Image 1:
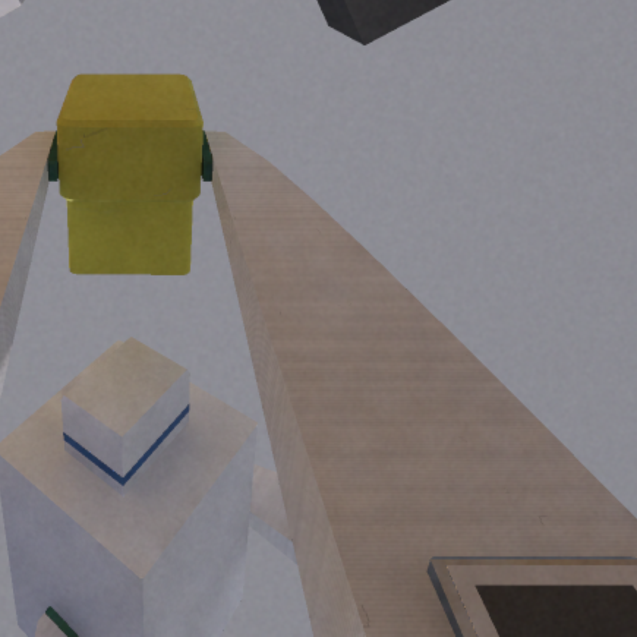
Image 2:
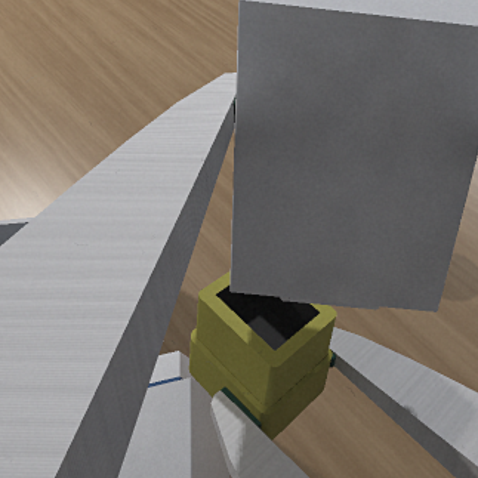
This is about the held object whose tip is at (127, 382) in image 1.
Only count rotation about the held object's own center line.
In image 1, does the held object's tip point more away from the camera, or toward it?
toward
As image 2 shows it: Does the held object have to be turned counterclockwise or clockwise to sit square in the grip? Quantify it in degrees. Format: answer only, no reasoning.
0 degrees
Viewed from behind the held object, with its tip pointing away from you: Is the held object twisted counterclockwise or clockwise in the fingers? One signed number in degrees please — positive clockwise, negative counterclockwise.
0
